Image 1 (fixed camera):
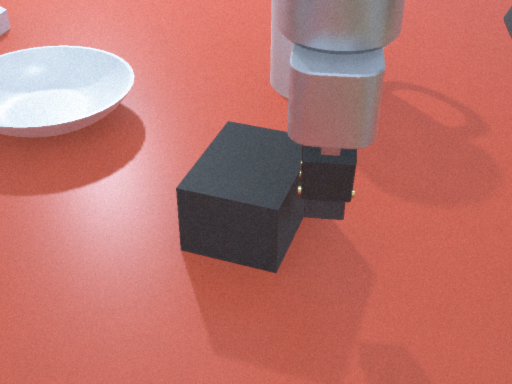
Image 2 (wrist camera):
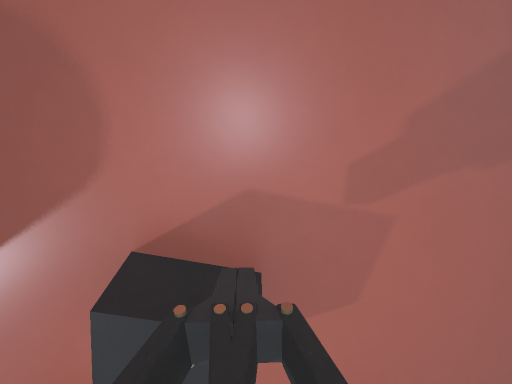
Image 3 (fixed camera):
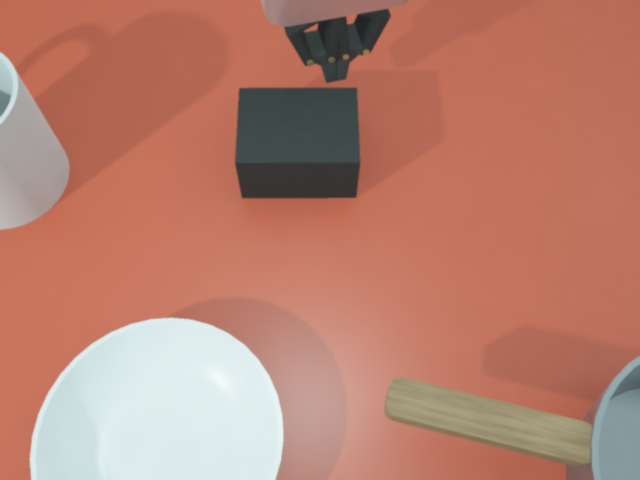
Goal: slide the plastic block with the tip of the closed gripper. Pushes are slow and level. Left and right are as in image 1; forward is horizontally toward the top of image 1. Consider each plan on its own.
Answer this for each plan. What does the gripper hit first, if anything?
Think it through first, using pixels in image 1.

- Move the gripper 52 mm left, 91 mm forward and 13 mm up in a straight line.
Path of the gripper's tip: (323, 210) to (237, 114)
Height above the table: 41 mm to 55 mm
After 12 mm, a finger hits the plastic block at (294, 180).
Answer: The plastic block

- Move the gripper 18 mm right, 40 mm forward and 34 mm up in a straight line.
Path of the gripper's tip: (323, 210) to (352, 125)
Height above the table: 41 mm to 75 mm
Nothing is in the way.
Answer: Nothing

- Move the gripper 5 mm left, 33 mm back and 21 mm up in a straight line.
Path of the gripper's tip: (323, 210) to (322, 216)
Height above the table: 41 mm to 62 mm
Nothing is in the way.
Answer: Nothing
